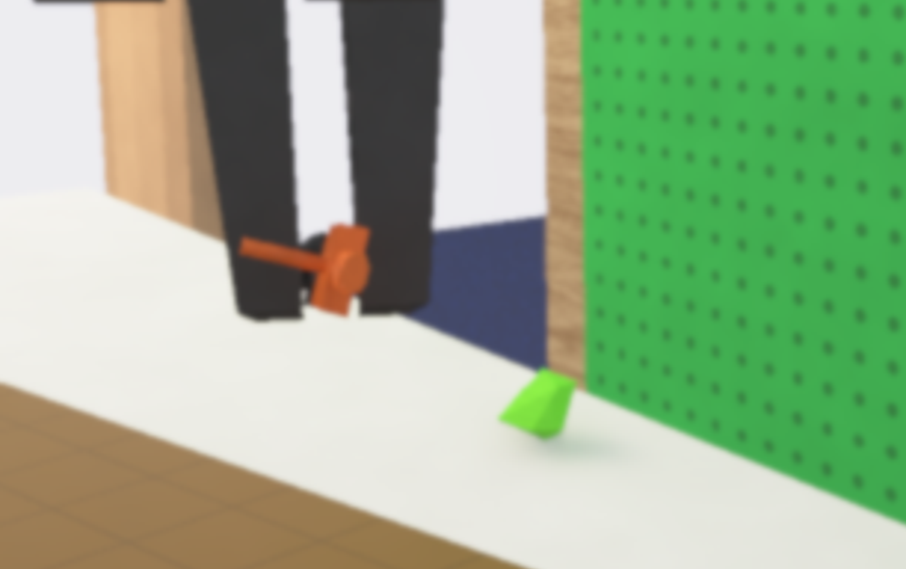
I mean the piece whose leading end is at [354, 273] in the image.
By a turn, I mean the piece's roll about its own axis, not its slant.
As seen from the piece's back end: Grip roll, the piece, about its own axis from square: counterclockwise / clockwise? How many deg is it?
counterclockwise, 16°
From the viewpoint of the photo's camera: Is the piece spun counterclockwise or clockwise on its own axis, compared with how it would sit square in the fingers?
clockwise
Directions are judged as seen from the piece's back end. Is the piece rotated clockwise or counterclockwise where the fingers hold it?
counterclockwise
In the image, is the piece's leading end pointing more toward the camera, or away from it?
toward
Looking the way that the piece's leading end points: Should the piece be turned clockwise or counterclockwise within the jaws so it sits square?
clockwise
